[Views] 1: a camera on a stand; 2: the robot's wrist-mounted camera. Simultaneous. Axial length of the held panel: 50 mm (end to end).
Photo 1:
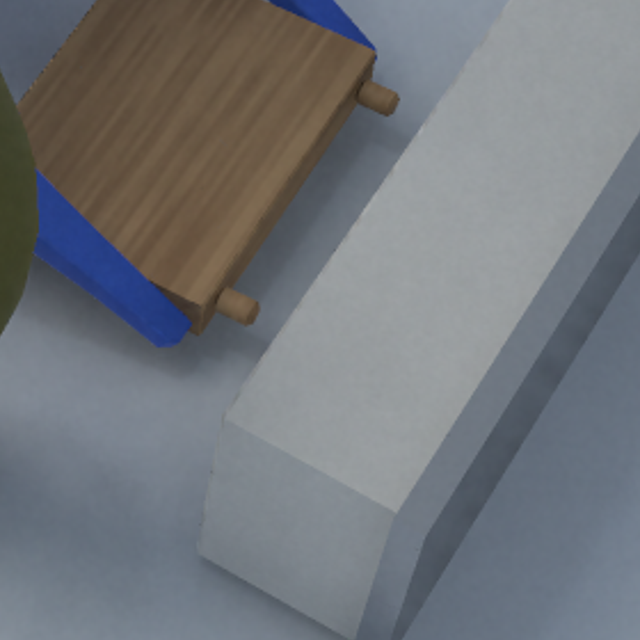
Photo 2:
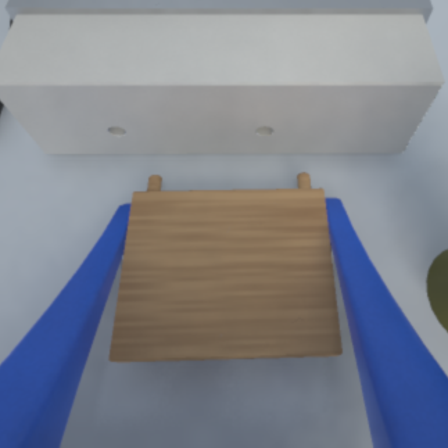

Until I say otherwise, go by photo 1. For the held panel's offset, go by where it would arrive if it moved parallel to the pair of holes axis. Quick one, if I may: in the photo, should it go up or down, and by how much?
Up, 14.5 mm

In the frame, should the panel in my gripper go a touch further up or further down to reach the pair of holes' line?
up

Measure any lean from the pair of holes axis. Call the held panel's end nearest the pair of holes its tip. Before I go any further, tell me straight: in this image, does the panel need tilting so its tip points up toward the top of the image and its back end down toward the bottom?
No

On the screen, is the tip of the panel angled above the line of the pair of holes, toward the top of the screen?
Yes
